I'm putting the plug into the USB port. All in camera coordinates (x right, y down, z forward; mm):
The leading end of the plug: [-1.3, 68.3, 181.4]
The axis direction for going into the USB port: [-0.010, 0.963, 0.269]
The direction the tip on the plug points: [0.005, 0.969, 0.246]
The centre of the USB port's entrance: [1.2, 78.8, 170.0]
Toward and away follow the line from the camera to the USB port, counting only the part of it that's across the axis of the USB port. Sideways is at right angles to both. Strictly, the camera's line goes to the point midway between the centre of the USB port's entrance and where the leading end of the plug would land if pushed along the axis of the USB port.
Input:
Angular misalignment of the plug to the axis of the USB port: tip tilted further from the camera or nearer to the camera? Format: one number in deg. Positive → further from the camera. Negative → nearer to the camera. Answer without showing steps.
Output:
-1

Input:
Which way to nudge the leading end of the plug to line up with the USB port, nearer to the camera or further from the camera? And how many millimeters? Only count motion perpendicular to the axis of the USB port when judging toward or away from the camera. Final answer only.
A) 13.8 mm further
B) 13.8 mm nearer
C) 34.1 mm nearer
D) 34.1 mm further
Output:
B

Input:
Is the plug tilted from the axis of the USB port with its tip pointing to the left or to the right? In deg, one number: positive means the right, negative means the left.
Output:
+1

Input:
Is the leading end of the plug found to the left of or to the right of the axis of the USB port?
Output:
left
